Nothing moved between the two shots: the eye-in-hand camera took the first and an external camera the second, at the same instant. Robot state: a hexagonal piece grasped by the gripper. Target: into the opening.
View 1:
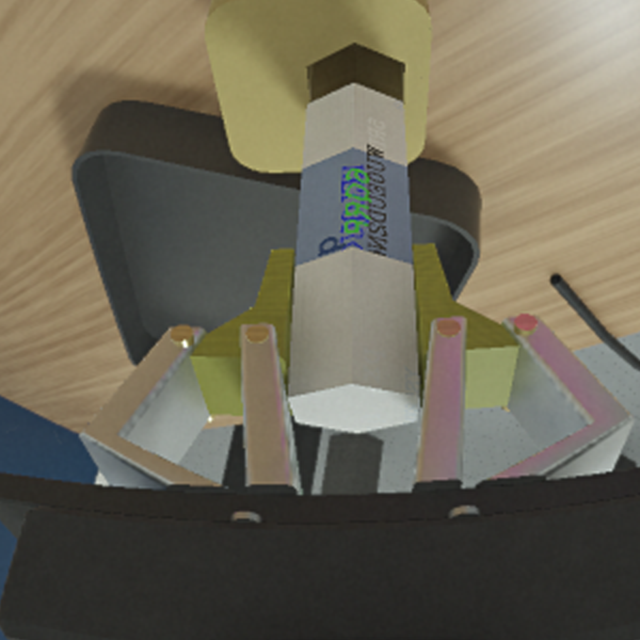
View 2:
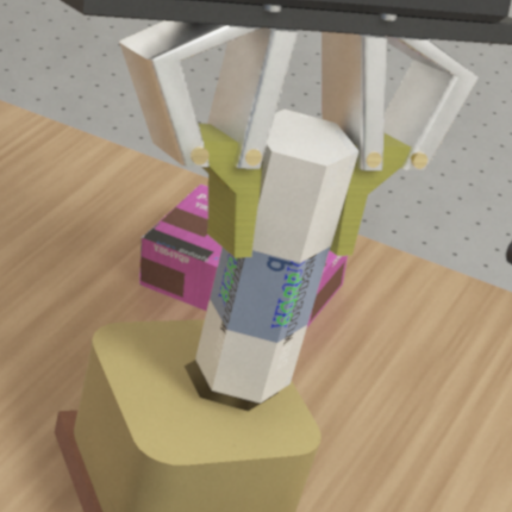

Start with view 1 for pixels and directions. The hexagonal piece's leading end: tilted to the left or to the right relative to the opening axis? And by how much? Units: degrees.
Right, 1 degree

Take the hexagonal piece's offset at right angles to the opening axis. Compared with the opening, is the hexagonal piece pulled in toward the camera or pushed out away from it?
Pushed out

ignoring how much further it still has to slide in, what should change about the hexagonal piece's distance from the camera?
make it closer

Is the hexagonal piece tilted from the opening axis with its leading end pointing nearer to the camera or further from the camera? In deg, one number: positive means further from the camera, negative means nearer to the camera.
0

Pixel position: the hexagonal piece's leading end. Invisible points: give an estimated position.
[356, 122]

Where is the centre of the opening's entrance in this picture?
[356, 85]

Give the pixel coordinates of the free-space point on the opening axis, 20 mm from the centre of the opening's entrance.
[357, 138]

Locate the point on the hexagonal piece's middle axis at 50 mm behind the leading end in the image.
[355, 279]

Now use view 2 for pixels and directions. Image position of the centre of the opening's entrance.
[231, 379]

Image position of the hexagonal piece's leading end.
[242, 371]

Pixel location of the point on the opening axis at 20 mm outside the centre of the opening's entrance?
[245, 328]

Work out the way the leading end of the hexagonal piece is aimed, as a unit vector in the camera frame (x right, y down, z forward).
[-0.23, 0.78, 0.58]

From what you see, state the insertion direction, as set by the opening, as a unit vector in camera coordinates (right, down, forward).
[-0.25, 0.78, 0.57]

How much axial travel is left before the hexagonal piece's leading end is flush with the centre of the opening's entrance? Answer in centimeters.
0.8 cm

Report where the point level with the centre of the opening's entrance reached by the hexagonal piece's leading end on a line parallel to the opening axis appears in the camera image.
[236, 392]

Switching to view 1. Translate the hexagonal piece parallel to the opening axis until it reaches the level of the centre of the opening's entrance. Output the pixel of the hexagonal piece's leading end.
[355, 101]
